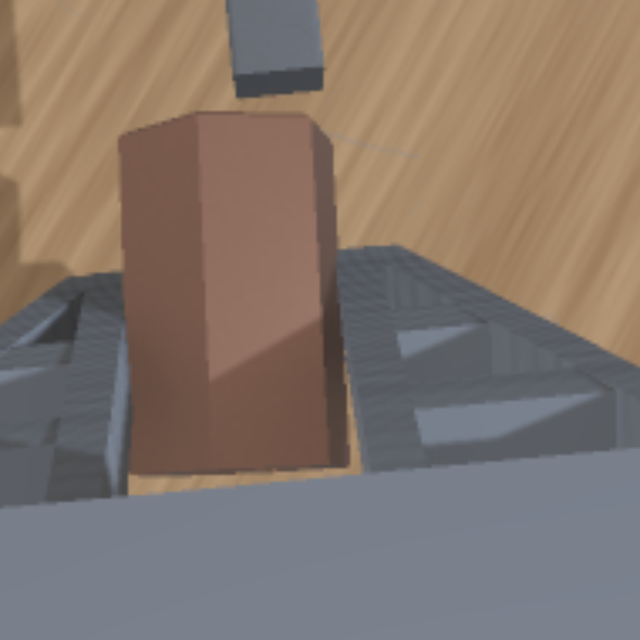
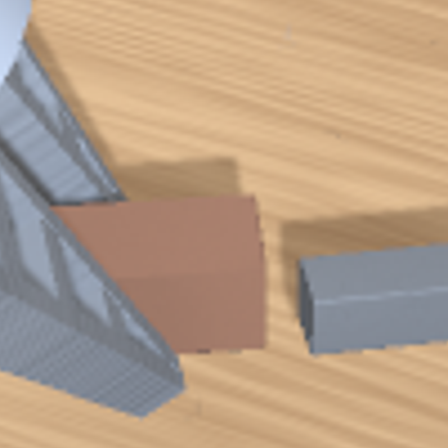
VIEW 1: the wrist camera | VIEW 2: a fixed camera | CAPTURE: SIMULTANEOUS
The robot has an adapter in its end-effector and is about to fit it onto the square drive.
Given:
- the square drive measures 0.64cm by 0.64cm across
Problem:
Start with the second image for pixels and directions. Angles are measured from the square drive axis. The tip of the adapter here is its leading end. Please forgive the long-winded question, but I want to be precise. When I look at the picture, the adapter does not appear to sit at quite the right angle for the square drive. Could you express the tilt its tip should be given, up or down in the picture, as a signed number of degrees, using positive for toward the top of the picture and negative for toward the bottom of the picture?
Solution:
+2°
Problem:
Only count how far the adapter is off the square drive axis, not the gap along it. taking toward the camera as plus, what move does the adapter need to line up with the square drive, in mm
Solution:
+2 mm
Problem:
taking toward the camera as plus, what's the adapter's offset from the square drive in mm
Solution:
-2 mm
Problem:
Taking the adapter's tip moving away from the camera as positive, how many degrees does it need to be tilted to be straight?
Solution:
2°
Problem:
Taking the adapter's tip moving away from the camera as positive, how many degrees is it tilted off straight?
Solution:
-2°
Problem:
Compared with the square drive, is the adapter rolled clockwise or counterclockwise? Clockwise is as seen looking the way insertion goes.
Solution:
Clockwise
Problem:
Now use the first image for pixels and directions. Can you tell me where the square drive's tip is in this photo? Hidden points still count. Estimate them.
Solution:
[279, 83]
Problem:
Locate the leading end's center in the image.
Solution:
[227, 135]
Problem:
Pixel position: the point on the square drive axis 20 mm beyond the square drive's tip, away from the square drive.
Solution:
[307, 364]
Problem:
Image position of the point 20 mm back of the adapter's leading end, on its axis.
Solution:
[240, 423]
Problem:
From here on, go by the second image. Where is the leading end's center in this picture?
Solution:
[256, 272]
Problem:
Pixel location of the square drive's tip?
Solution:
[305, 306]
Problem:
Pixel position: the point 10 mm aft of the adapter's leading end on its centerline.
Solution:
[145, 279]
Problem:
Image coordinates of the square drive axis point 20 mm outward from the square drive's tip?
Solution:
[83, 329]
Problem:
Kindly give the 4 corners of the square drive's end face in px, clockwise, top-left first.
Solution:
[299, 256], [314, 302], [311, 358], [296, 311]
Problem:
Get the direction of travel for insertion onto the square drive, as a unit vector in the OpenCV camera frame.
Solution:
[0.98, -0.07, 0.16]
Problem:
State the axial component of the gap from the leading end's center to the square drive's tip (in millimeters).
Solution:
4 mm
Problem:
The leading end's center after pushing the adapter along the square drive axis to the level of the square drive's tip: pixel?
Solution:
[296, 267]
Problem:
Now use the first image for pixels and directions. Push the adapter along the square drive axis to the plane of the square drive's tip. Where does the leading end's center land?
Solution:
[222, 84]
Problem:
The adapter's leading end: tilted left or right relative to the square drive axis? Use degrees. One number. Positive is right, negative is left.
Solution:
3
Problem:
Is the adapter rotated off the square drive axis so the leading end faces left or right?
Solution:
Right
